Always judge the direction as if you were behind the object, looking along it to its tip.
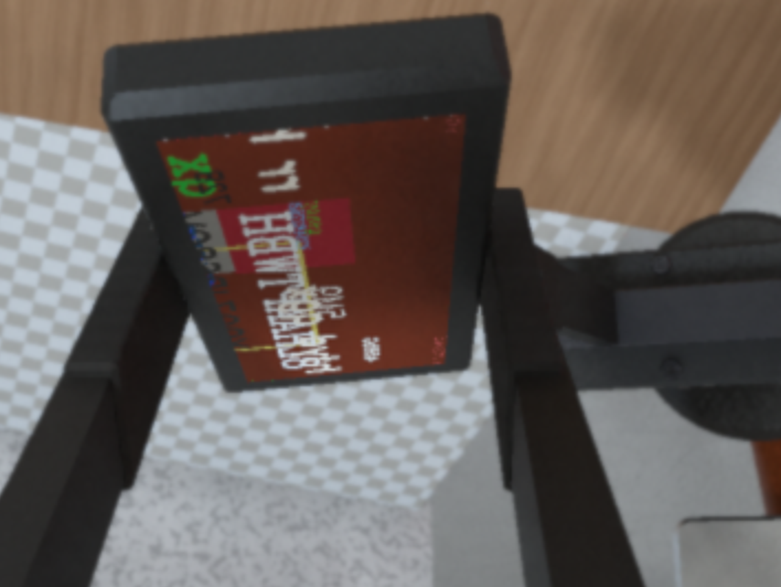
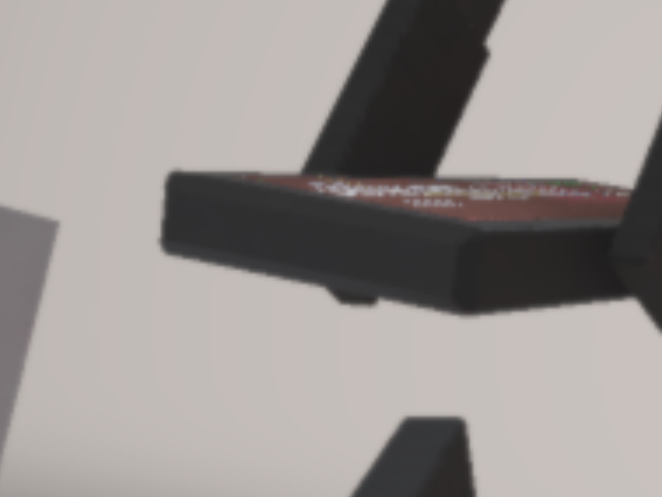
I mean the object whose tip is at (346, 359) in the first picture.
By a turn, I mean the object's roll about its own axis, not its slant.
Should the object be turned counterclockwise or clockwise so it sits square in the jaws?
clockwise

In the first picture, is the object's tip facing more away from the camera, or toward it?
away
